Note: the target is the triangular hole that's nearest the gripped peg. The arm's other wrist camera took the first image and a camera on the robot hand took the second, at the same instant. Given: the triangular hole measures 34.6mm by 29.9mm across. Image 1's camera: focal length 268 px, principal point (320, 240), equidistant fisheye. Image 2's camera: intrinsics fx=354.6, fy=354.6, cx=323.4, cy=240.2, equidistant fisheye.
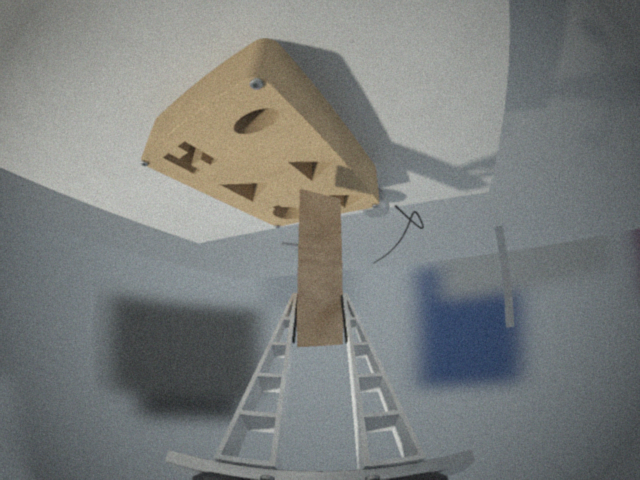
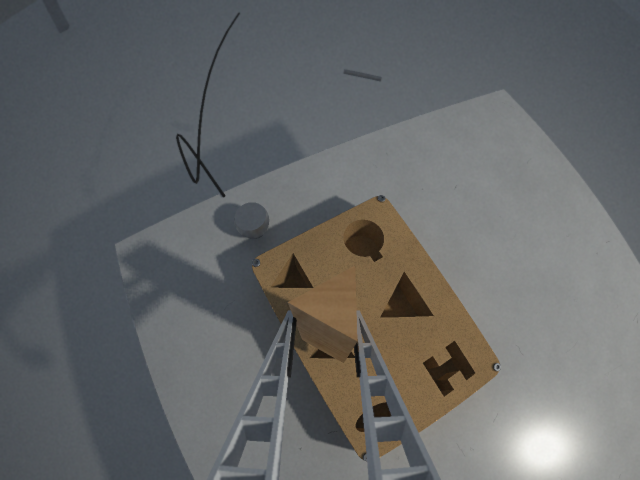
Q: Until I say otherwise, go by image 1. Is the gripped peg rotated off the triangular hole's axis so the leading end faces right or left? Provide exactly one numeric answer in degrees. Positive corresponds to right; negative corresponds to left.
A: 0

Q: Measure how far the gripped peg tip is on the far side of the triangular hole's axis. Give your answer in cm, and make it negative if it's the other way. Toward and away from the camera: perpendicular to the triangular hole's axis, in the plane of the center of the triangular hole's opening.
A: 0.04

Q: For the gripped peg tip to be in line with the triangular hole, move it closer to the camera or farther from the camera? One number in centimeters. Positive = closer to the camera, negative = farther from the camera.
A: 0.04

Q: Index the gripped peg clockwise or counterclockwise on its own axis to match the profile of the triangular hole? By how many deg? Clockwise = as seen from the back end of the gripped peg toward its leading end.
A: 30° counterclockwise

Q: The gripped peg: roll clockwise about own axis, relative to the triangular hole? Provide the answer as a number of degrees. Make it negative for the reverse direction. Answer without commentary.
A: 30
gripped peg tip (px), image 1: (314, 198)
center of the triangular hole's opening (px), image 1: (311, 168)
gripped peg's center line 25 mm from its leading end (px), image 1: (314, 231)
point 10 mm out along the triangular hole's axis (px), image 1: (311, 180)
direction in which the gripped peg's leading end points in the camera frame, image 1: [0.00, -0.96, 0.28]
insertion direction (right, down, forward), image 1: [0.00, -0.96, 0.29]
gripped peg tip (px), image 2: (329, 339)
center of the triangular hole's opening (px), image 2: (332, 345)
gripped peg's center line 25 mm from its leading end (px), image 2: (330, 333)
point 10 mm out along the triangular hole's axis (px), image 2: (332, 343)
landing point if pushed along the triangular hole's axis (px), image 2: (329, 344)
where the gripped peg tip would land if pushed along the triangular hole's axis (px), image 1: (314, 169)

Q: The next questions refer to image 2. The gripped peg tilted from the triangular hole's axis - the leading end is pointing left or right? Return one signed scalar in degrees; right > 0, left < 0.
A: 0
